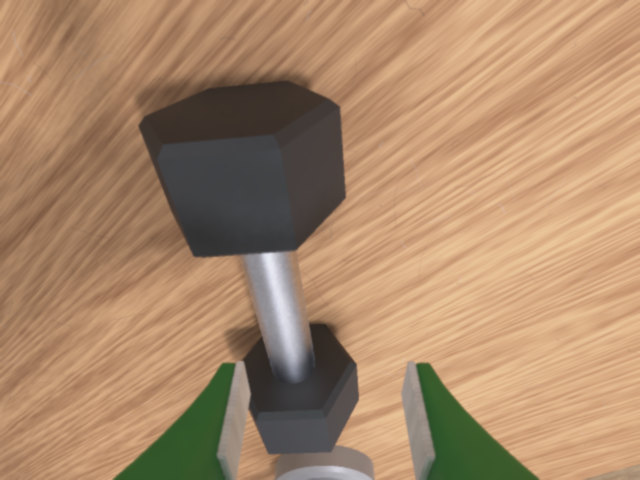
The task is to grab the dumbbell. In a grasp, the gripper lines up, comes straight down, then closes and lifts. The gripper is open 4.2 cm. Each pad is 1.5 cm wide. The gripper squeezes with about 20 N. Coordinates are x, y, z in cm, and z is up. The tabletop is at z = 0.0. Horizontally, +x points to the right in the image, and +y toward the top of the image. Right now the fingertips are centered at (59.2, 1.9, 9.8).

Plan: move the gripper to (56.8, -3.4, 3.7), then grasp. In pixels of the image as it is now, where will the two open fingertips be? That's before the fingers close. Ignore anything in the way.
(228, 329) and (316, 329)

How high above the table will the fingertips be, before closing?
3.7 cm

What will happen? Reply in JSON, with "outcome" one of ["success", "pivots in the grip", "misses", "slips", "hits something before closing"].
{"outcome": "slips"}

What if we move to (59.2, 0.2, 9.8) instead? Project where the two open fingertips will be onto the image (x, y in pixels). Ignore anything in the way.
(253, 410) and (396, 410)

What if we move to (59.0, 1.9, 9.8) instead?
(239, 377) and (395, 377)

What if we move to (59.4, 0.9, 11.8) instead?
(245, 473) and (418, 474)

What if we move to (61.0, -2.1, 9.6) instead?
(315, 441) and (440, 441)
